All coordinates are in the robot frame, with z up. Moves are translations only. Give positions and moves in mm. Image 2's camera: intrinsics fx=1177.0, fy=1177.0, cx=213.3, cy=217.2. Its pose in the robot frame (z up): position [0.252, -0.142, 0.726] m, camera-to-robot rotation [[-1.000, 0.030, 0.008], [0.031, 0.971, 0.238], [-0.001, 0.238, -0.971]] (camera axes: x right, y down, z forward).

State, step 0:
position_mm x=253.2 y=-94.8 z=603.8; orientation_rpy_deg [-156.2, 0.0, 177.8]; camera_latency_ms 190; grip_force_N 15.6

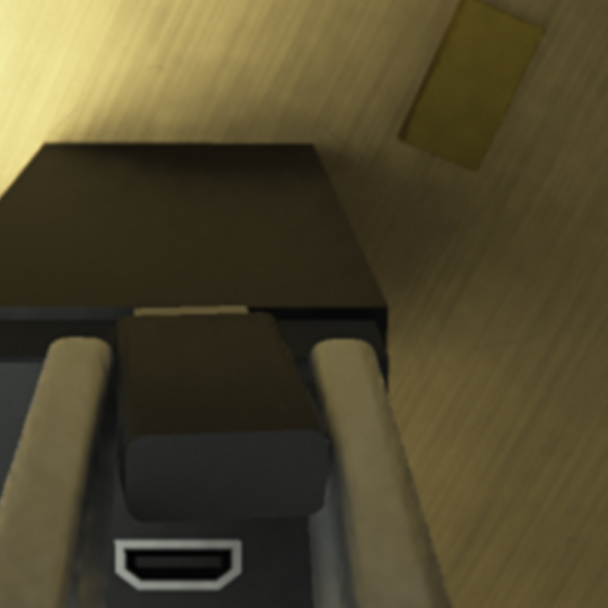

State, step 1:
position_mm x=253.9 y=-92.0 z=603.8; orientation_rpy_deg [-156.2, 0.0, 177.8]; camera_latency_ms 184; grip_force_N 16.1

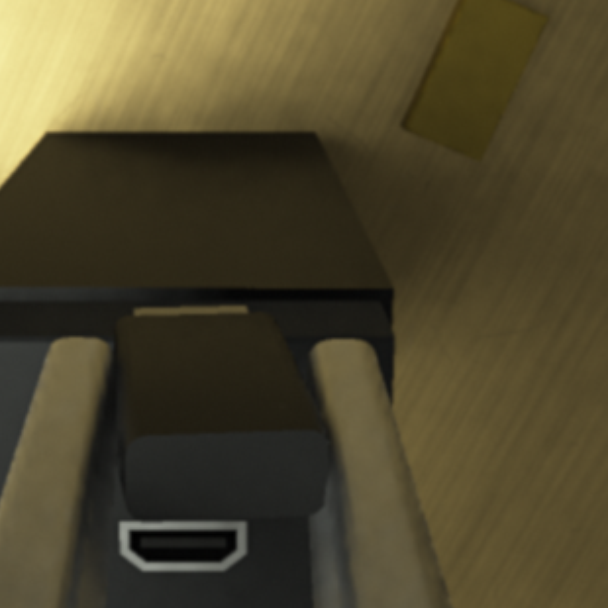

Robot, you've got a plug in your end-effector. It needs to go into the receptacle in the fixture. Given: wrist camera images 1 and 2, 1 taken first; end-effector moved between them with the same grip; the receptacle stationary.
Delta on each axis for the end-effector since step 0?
x=0.7 y=2.8 z=0.0
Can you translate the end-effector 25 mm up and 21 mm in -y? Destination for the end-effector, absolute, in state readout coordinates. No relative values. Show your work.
Now at x=253.9 y=-92.0 z=603.8
Move by x=0.0 y=-21.0 z=25.0
x: 253.9 + 0.0 = 253.9
y: -92.0 - 21.0 = -113.0
z: 603.8 + 25.0 = 628.8
Final answer: x=253.9 y=-113.0 z=628.8
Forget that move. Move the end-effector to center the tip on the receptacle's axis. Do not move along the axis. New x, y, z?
x=255.9 y=-60.7 z=603.8
